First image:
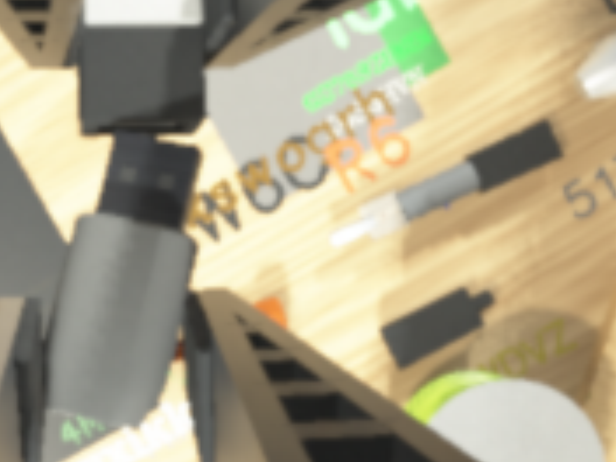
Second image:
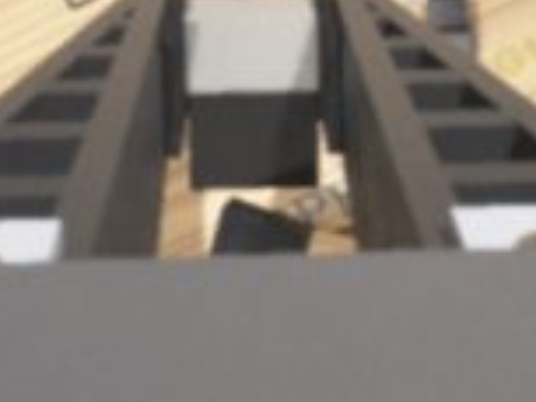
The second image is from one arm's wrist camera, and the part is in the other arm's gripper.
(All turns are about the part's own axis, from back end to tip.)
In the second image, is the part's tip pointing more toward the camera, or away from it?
toward
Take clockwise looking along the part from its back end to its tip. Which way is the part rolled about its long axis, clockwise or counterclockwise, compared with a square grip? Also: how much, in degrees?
12° counterclockwise
